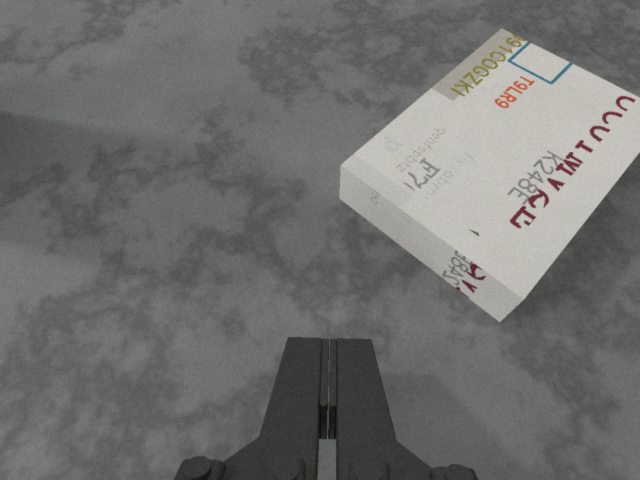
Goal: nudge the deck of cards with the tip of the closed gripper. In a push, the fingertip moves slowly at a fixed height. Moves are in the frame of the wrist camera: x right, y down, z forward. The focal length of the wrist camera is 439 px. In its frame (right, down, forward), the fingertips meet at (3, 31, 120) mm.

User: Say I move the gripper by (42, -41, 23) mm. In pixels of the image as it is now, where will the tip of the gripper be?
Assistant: (455, 208)

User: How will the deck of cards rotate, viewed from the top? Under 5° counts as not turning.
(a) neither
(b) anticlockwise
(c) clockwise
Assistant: a

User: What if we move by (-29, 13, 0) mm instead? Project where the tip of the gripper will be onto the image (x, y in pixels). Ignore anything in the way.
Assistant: (224, 402)
